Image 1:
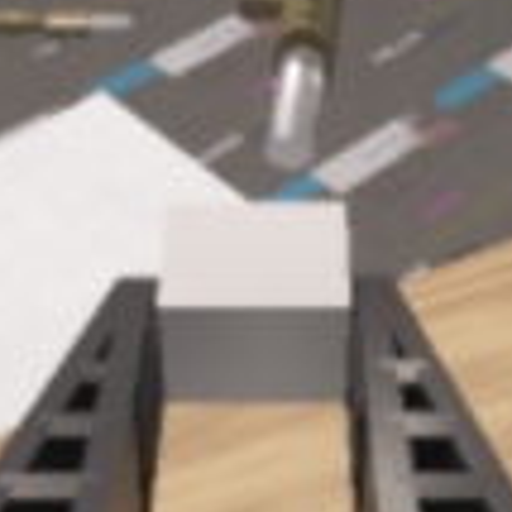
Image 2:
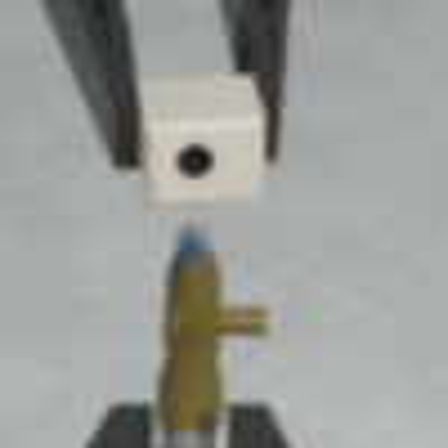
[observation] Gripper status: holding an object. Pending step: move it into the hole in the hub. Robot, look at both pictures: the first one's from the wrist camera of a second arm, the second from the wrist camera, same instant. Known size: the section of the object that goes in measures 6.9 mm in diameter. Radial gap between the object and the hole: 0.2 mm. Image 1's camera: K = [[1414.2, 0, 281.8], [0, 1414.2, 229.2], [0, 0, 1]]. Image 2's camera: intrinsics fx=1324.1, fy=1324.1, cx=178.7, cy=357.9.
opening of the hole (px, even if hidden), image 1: (271, 241)
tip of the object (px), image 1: (289, 153)
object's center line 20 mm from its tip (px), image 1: (305, 53)
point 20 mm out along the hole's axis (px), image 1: (272, 140)
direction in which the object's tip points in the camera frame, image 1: [-0.12, 0.77, -0.62]
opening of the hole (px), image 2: (195, 161)
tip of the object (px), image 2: (195, 238)
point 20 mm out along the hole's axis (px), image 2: (207, 218)
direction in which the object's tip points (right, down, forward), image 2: [0.02, -0.51, 0.86]
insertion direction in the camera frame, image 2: [-0.10, -0.61, 0.78]
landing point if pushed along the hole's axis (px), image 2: (182, 177)
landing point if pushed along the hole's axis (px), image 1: (289, 258)
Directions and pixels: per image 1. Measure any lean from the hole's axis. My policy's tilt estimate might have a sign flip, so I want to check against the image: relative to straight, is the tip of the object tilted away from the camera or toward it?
The tip is tilted away from the camera.
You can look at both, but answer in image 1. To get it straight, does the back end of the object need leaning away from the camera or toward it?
Away from the camera
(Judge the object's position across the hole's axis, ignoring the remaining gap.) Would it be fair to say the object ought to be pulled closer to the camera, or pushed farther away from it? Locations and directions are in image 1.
pulled
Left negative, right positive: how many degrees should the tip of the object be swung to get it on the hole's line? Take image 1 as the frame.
7°
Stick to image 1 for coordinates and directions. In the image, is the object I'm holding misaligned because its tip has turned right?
No
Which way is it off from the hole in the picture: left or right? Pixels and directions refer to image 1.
Right
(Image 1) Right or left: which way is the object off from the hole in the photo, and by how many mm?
Right, 2 mm
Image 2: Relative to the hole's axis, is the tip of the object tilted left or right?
right
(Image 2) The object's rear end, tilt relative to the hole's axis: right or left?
left
